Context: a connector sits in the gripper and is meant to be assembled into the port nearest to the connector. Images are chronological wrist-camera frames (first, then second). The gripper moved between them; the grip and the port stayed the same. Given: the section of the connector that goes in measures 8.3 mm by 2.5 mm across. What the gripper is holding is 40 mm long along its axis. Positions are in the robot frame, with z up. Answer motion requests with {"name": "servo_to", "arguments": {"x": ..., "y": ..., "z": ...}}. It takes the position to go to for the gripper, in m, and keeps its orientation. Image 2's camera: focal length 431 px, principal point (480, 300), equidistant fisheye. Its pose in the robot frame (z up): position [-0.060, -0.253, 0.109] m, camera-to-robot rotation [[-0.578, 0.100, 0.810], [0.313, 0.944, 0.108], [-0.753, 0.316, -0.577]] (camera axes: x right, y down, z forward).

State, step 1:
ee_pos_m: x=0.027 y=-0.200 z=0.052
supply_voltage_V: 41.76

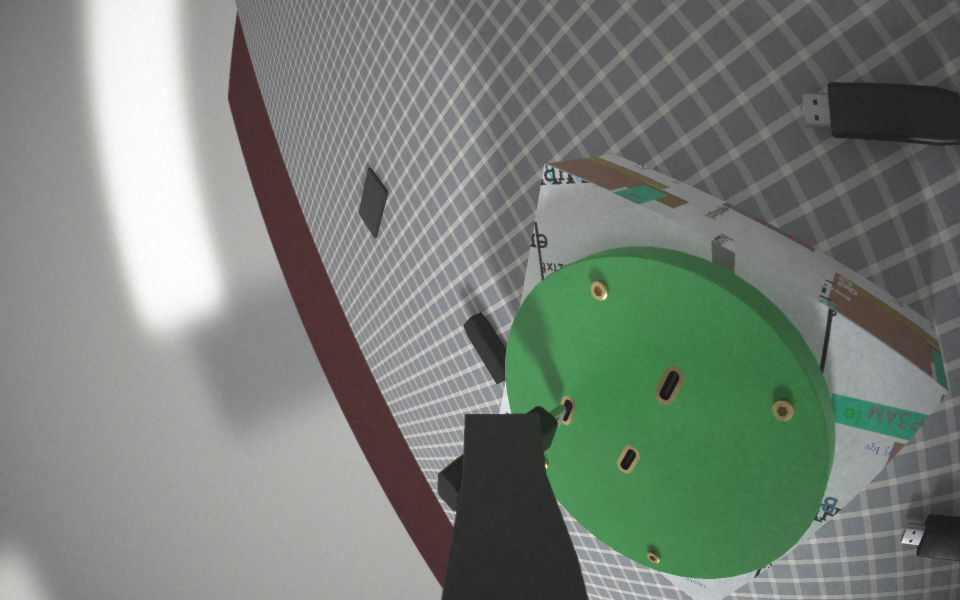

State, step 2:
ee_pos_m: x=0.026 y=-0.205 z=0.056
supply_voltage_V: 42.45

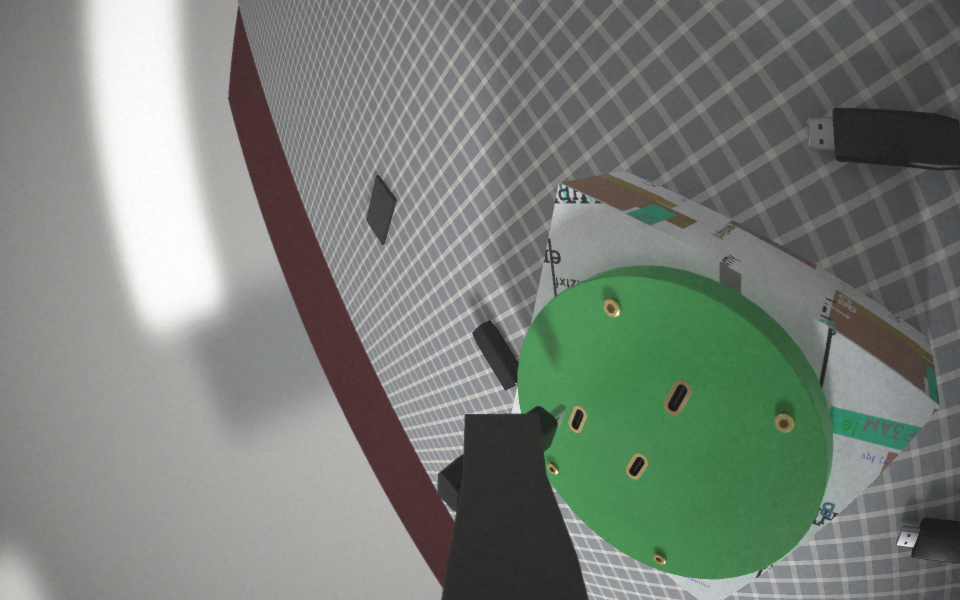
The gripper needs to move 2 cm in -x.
{"name": "servo_to", "arguments": {"x": 0.006, "y": -0.205, "z": 0.056}}

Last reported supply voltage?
42.45 V
